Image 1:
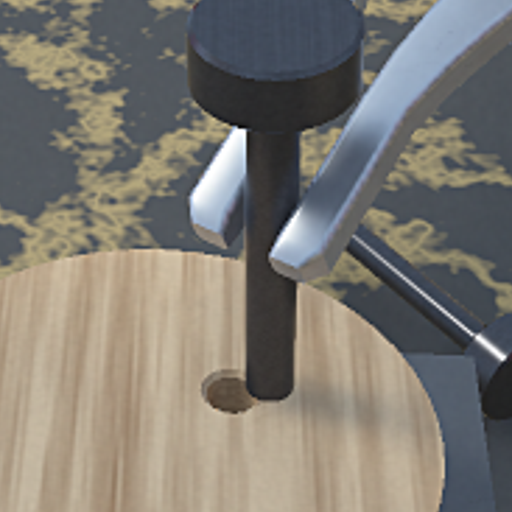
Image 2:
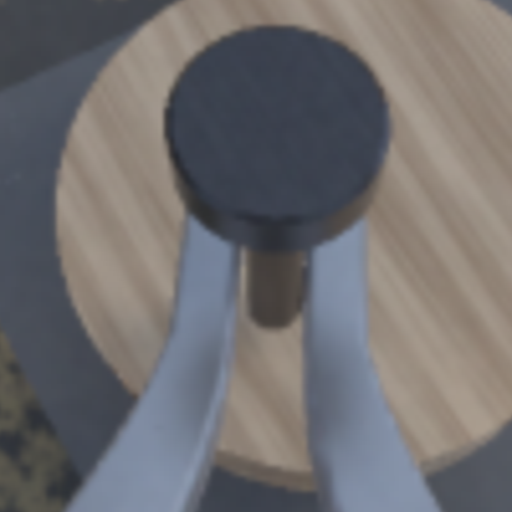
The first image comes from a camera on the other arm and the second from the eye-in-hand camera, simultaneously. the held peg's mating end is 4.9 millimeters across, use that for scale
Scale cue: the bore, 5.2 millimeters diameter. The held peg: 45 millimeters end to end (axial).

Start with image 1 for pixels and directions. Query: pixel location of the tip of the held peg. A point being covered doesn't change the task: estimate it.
(269, 386)
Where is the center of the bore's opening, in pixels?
(232, 391)
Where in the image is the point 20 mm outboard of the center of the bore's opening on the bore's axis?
(243, 238)
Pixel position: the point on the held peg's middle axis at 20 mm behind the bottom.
(271, 239)
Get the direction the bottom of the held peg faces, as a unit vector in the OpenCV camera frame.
[0.07, 0.76, 0.64]
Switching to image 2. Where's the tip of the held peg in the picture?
(273, 308)
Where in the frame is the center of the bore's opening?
(305, 289)
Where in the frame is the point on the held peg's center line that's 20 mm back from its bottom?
(274, 241)
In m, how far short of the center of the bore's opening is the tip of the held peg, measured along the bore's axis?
0.0006 m
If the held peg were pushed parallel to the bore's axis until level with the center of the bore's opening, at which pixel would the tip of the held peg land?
(273, 309)
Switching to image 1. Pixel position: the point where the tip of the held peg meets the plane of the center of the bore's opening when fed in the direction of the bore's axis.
(269, 391)
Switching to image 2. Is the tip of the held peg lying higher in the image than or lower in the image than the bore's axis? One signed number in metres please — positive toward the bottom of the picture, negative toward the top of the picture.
0.0021
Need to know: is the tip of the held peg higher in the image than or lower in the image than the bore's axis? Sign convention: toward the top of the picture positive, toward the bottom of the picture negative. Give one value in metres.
-0.0021
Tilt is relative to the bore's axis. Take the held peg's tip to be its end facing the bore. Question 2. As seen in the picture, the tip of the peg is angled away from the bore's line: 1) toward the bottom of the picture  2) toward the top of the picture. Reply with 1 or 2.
1
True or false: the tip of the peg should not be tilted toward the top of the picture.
False
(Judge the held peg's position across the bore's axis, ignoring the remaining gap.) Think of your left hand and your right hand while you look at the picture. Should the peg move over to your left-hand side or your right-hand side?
It should move over to the right-hand side.
